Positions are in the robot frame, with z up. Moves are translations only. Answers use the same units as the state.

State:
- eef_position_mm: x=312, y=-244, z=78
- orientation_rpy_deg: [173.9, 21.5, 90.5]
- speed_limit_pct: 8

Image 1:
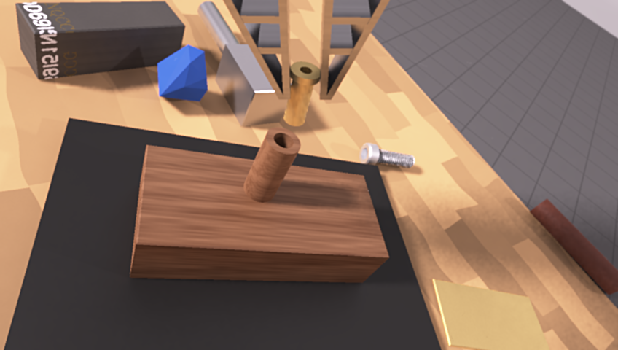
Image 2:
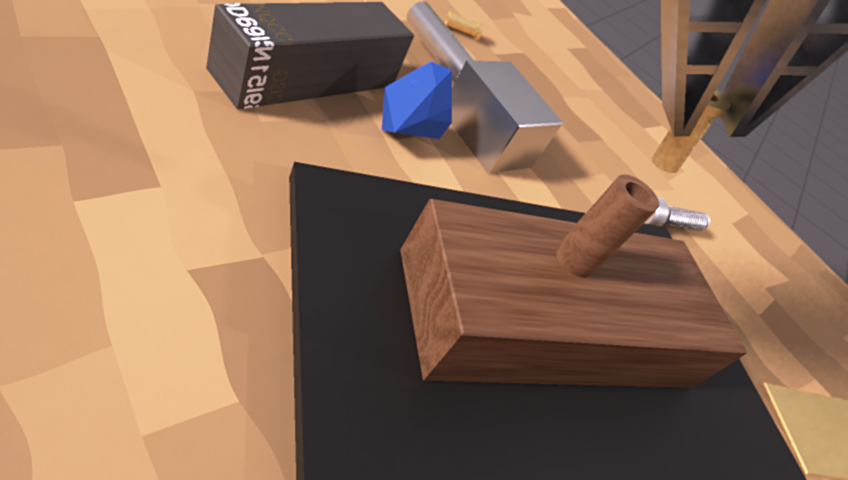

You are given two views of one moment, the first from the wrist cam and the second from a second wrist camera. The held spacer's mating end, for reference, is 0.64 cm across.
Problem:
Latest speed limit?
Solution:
8%
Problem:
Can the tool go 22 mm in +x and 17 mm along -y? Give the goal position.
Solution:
x=334, y=-261, z=78
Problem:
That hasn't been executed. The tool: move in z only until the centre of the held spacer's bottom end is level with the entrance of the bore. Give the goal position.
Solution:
x=312, y=-244, z=68
